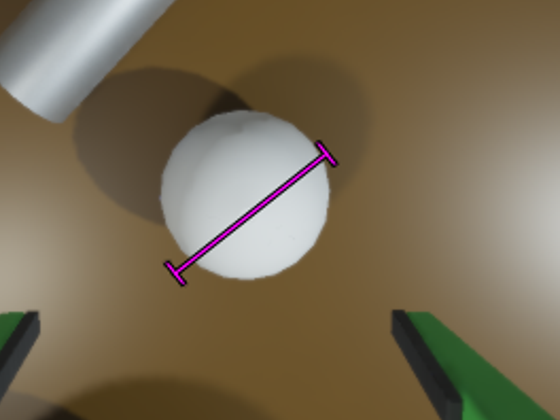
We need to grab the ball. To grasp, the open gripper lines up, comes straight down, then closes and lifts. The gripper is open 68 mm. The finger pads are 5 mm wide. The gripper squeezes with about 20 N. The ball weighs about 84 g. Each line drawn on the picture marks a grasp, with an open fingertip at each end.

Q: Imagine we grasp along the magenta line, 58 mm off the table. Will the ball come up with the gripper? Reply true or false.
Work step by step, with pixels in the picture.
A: Open fingertips: [175, 273] and [326, 153]
Way in: clear.
The fingers overlap it by 6 mm from their tips.
They meet a corner or a slope.
That's too steep for friction to hold.
Answer: false
